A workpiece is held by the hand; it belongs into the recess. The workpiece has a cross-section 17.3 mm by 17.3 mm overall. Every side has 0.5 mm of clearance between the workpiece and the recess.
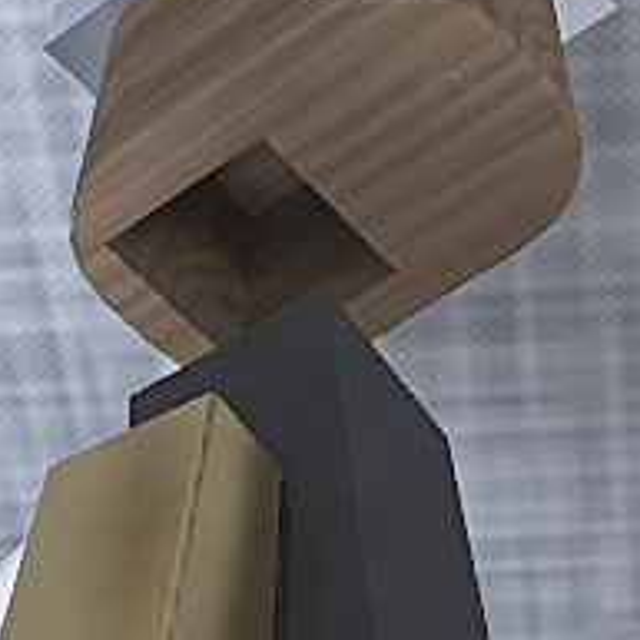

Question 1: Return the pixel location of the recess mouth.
[250, 258]

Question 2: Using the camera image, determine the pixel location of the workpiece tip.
[290, 412]

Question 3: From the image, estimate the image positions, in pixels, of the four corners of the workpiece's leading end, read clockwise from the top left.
[138, 392], [324, 291], [439, 432], [258, 526]

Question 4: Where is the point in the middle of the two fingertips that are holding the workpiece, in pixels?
[282, 608]

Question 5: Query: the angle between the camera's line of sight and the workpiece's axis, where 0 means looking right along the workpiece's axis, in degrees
43°

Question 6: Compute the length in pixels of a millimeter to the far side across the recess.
9.0

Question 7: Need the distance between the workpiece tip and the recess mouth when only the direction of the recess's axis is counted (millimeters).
22.6 mm

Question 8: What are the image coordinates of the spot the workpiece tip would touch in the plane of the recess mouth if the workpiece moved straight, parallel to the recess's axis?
[298, 222]

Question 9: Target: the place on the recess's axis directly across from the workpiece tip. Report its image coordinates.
[234, 450]

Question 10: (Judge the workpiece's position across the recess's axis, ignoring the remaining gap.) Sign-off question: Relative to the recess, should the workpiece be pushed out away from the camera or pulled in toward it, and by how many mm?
Out away from the camera, 4.2 mm

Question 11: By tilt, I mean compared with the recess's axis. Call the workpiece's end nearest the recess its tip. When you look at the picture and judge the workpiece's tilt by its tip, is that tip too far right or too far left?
The tip is too far left.

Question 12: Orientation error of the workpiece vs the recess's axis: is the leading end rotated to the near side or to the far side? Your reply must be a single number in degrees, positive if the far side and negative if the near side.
2

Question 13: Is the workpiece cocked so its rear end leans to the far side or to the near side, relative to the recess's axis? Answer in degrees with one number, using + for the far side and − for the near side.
-2

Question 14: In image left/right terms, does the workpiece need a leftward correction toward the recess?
Yes

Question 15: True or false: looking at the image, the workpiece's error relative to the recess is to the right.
True

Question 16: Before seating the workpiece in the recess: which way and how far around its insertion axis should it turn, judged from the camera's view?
counterclockwise 8°

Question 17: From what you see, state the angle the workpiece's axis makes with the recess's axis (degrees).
6°
